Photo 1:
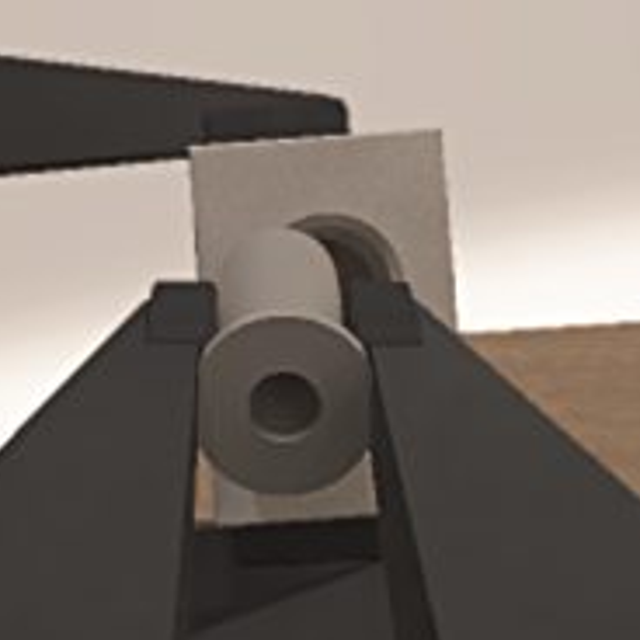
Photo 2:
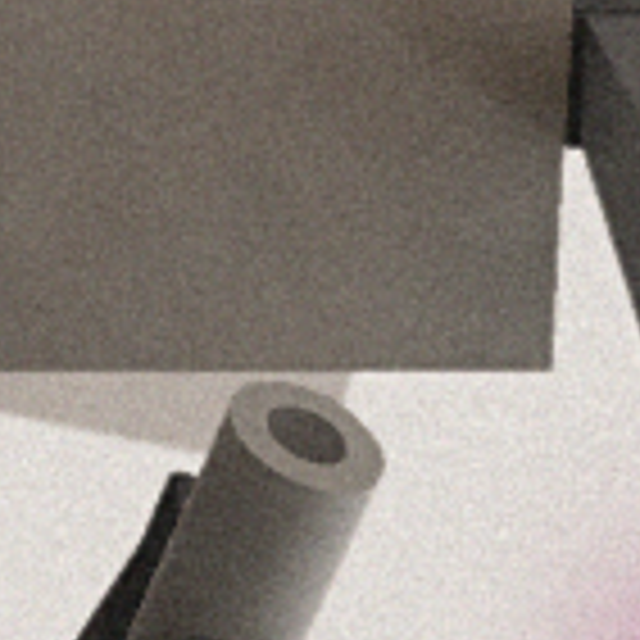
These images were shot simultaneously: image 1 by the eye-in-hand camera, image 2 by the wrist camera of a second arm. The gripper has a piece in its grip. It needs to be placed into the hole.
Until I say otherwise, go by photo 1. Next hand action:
Swing the piece's back end 21° up in the image, pivoting on its tip. Move the piece 6 mm right. Then slide it straight in.
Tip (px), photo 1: (277,284)
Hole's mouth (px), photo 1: (329,289)
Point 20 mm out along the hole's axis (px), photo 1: (337,282)
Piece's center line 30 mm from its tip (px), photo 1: (283,392)
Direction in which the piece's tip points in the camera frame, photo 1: [-0.01, -0.20, 0.98]
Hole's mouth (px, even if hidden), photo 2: (299,259)
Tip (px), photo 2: (307,435)
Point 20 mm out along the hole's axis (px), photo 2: (295,482)
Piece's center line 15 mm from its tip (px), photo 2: (236,593)
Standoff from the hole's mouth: 11 mm
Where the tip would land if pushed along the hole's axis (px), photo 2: (309,304)
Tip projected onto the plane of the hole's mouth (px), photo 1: (276,288)
